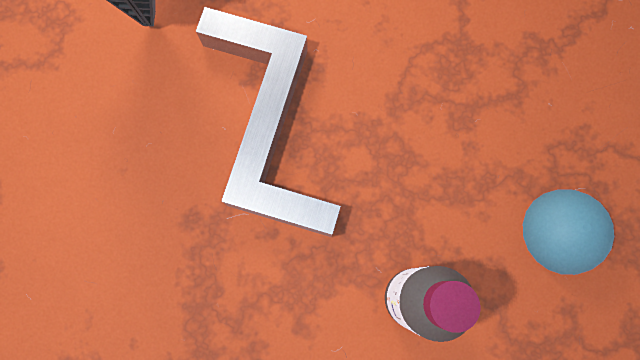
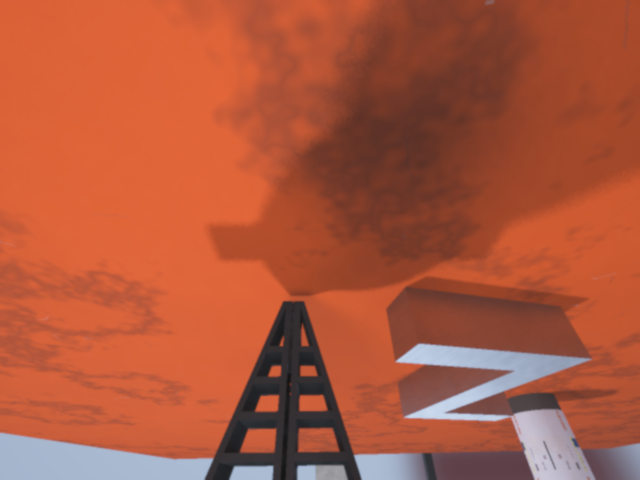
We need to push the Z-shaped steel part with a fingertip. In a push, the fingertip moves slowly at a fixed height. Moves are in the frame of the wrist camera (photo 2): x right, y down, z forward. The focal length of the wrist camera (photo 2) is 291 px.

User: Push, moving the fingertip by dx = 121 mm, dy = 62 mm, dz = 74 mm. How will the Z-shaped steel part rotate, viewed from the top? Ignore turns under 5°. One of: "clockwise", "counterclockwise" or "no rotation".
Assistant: no rotation

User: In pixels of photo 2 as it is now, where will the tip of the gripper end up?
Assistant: (473, 371)

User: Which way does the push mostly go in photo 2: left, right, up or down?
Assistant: right

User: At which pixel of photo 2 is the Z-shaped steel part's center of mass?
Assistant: (464, 374)

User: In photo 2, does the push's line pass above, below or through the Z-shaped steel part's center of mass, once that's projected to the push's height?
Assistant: Through it
